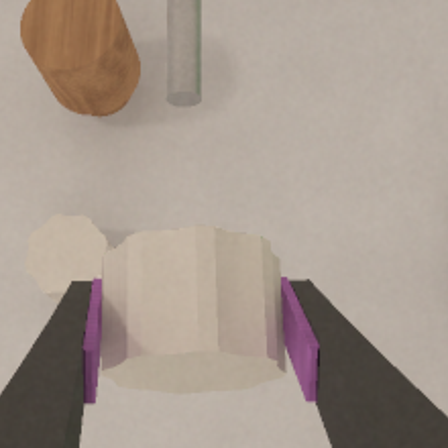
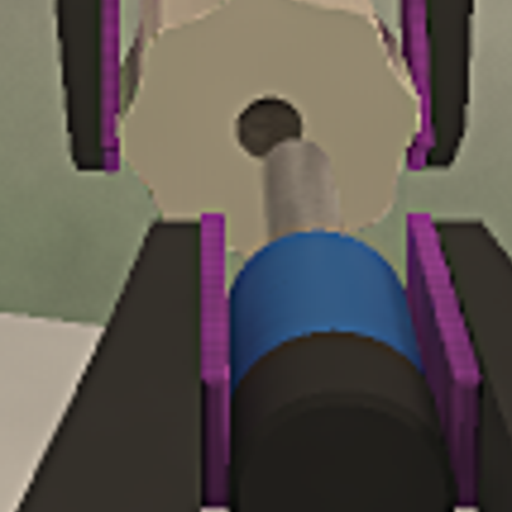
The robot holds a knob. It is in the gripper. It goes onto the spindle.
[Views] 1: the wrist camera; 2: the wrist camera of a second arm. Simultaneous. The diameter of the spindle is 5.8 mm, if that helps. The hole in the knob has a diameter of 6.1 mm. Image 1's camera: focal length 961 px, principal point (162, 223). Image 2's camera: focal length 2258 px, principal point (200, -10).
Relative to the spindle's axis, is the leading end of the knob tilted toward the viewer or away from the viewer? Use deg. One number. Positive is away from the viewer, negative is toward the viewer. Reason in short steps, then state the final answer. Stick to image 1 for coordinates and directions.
Leading end at (190, 257)
10 mm back along its center line: (192, 318)
If it were straight, that would be at (190, 319)
The difference has a component of 0.8 px toward the viewer
At about 1.46 px/mm, that's 0.8 / 1.46 = 0.5 mm
Its rear end leans asin(0.5 / 10) = 3° that way, so its leading end points away from the viewer
Answer: 3
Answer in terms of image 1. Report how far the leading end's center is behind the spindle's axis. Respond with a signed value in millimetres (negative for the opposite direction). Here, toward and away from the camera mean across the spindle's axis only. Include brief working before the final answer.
Image 1: leading end at (190, 257), spindle at (183, 99)
Image 2: leading end at (269, 128), spindle at (296, 173)
Let g be the gap along the axis, d the offset away from image 1's camera, and s the offset to the right in image 1
s ≈ 1.2 mm
In image 1 it looks 24.7 mm out along the axis: 0.9 g + 0.44 d = 24.7
In image 2 it looks 4.4 mm out along the axis: 0.3 g - 0.94 d + 0.17 s = 4.4
Solving: g = 25.6 mm, d = 3.7 mm
Answer: 3.7
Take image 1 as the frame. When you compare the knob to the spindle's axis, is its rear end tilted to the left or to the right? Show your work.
Leading end at (190, 257)
10 mm back along its center line: (192, 318)
If it were straight, that would be at (190, 319)
The difference has a component of 1.7 px to the right
At about 6.51 px/mm, that's 1.7 / 6.51 = 0.3 mm
Its rear end leans asin(0.3 / 10) = 2° that way, so its leading end points to the left
Answer: right
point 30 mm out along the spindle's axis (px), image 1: (182, 278)
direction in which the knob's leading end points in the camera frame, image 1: [-0.01, -0.93, 0.37]
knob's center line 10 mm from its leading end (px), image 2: (264, 94)
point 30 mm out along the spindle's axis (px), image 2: (283, 78)
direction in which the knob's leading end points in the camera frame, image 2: [0.02, 0.28, -0.96]
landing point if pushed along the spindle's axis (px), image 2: (278, 216)
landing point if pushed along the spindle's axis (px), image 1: (191, 109)
